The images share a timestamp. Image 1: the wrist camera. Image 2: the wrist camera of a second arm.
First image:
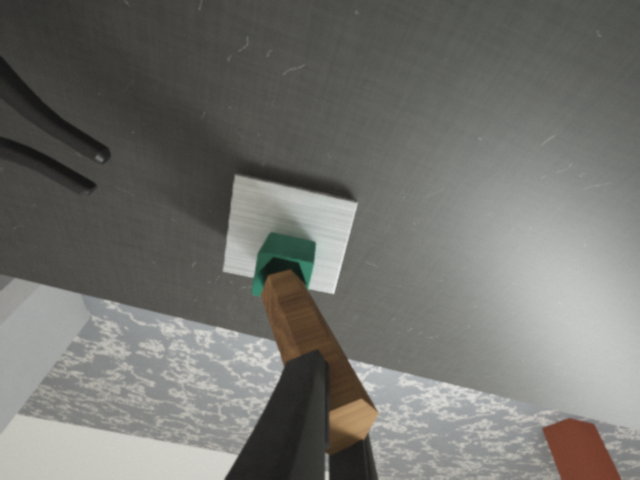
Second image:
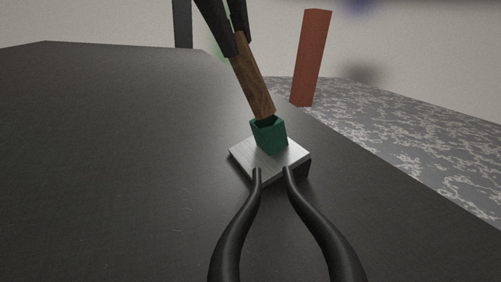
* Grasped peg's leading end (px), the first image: [282, 288]
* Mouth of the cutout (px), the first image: [282, 279]
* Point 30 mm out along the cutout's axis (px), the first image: [272, 310]
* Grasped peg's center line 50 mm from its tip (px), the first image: [313, 357]
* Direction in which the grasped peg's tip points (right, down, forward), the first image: [-0.36, -0.40, 0.84]
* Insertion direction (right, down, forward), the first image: [0.00, -0.35, 0.94]
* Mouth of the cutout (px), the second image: [265, 120]
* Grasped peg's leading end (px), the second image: [266, 115]
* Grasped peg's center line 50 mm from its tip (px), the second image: [245, 67]
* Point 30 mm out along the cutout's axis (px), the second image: [258, 94]
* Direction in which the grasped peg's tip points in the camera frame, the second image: [0.42, 0.87, 0.27]
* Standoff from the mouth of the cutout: 4.1 mm
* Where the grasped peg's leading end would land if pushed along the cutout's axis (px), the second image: [267, 118]
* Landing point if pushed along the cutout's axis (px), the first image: [283, 284]

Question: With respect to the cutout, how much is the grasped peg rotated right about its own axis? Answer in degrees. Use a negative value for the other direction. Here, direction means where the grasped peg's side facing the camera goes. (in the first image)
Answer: -19

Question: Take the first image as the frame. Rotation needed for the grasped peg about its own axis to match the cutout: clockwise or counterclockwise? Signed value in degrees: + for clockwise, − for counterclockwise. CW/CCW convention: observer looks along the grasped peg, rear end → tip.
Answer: +19

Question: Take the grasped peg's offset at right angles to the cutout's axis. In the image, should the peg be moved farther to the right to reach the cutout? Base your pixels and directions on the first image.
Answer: No

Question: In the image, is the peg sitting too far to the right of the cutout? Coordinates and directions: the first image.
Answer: Yes

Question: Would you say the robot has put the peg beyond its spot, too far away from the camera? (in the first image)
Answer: Yes

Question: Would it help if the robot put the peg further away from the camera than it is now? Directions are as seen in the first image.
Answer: No

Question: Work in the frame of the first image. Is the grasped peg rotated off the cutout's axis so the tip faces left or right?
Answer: Left

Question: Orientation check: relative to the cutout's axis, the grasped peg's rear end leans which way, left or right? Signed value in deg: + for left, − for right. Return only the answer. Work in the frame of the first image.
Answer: -21
